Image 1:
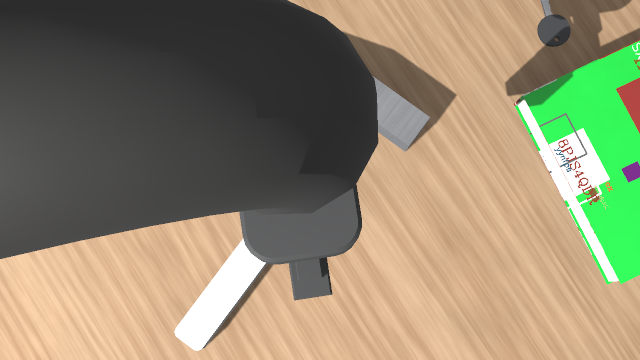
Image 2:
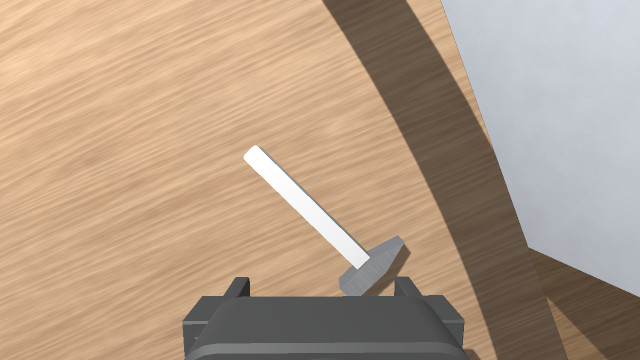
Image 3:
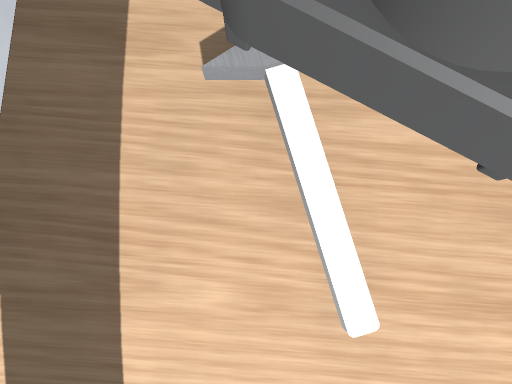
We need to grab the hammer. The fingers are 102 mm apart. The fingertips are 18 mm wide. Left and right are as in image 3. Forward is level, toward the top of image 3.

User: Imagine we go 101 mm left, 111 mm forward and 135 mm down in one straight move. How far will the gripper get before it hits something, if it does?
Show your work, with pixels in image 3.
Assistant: Path of the gripper's tip: (369, 91) to (182, 12)
Height above the table: 167 mm to 33 mm
Nothing is in the way.
Answer: All the way
